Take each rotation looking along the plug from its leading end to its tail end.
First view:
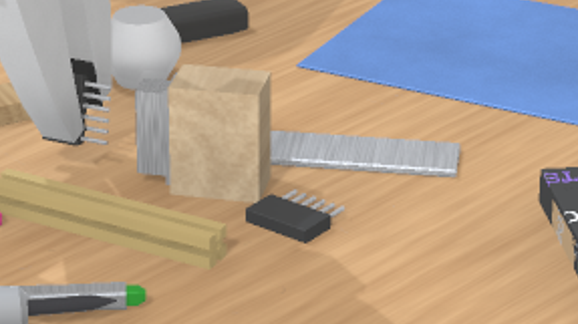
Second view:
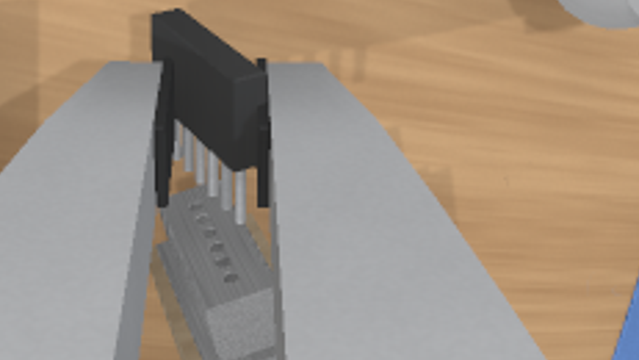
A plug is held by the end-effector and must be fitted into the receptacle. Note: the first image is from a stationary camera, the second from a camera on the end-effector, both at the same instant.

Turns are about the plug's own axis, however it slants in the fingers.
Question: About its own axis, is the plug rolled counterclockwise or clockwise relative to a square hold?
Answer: Clockwise
